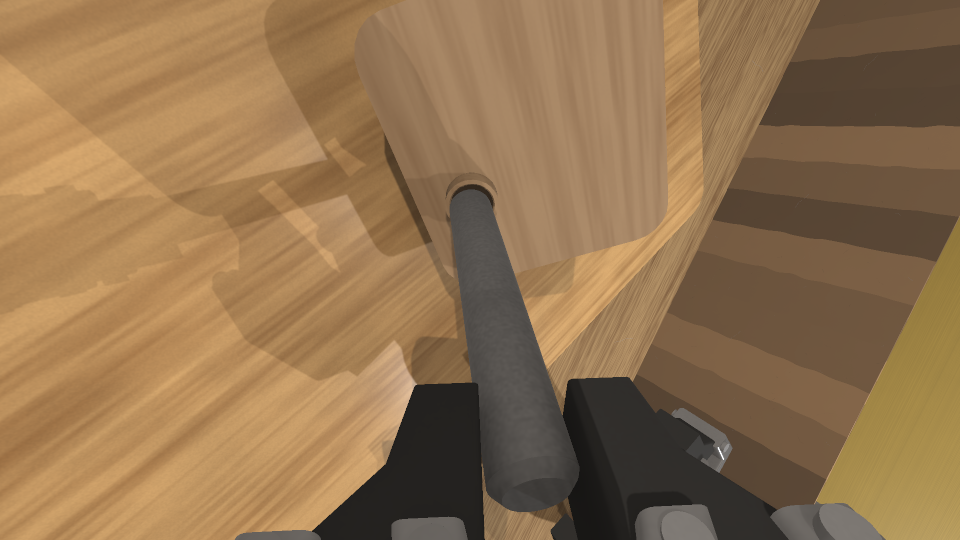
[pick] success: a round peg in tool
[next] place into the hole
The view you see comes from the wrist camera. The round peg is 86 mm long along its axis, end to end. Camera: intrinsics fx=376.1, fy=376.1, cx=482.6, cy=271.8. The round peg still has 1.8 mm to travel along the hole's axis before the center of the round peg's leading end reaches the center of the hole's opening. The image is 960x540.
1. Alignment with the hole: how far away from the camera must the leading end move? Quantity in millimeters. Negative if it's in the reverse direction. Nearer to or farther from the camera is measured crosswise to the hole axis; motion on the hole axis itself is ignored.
0.5
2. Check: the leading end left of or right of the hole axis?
Left
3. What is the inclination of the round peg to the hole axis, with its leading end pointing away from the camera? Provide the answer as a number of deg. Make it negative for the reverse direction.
-2
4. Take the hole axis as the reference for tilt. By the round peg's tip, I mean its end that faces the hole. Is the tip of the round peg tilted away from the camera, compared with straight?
No
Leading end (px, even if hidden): [469, 206]
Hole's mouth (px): [472, 205]
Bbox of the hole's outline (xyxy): [450, 185, 493, 224]
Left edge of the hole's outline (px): [450, 206]
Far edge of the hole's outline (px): [472, 224]
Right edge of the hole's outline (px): [493, 204]
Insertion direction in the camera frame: [-0.04, -0.56, 0.83]
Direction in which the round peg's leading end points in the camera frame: [-0.13, -0.58, 0.80]
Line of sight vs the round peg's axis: 27°
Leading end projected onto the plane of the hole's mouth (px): [469, 204]
